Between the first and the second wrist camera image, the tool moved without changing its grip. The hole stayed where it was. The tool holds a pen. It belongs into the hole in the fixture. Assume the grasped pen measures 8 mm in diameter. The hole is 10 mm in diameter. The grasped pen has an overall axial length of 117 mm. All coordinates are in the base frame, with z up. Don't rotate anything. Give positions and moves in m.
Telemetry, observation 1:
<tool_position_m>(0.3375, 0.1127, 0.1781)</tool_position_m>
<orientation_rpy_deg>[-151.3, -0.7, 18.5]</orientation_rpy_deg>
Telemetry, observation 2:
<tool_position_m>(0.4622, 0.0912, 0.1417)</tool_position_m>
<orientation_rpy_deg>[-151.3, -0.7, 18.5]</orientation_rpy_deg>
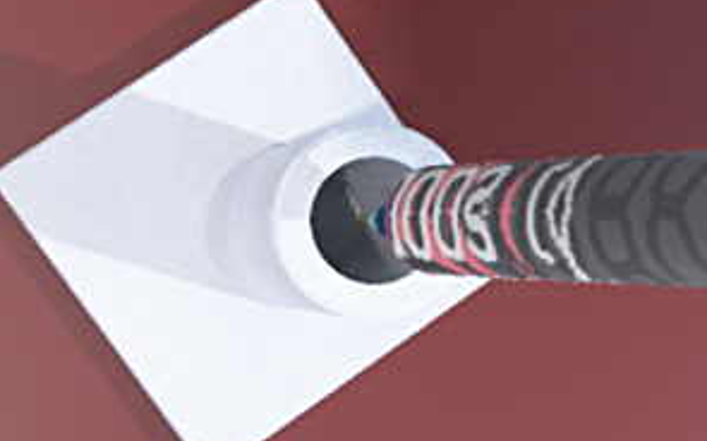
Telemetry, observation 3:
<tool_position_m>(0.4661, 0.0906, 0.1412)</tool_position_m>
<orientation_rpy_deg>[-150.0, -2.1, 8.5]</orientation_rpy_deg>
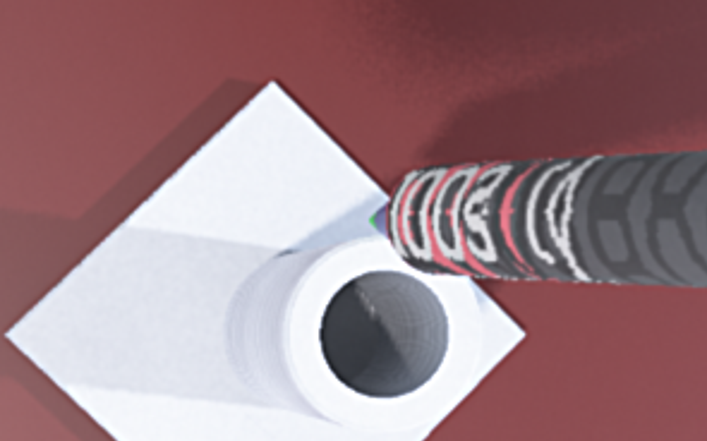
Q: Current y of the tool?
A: 0.0906
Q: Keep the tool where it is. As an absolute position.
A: (0.4661, 0.0906, 0.1412)
